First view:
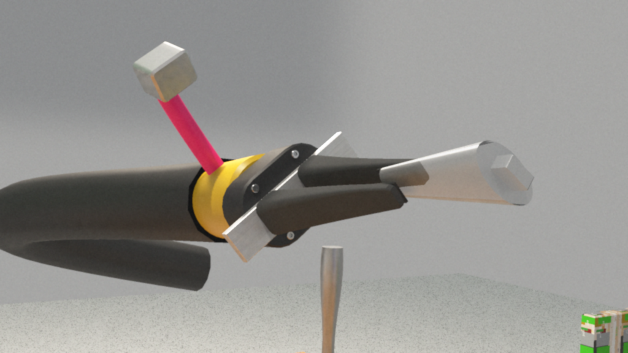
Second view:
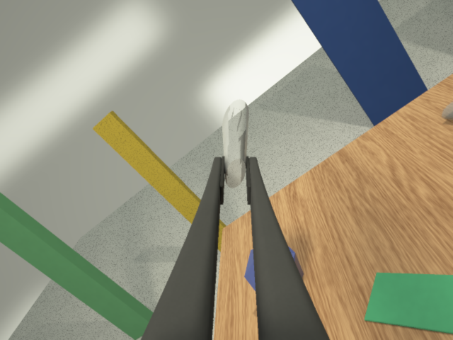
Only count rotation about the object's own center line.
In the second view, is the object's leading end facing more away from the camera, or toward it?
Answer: Away

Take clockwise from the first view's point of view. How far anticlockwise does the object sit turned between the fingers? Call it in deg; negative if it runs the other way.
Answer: 14.7

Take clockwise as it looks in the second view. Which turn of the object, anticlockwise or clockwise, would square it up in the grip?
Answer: Anticlockwise
